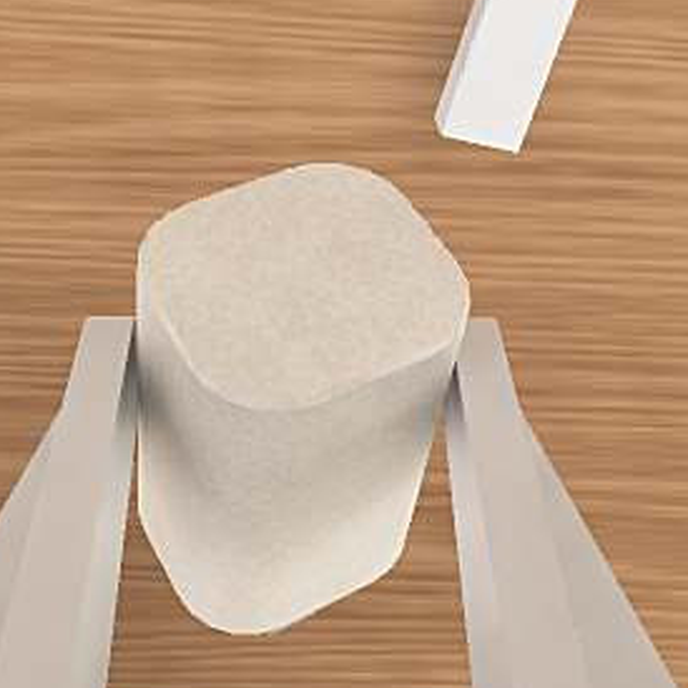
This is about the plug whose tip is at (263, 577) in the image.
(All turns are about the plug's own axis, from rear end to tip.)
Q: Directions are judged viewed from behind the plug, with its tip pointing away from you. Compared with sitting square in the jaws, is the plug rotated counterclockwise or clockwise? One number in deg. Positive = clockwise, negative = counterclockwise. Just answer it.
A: -29
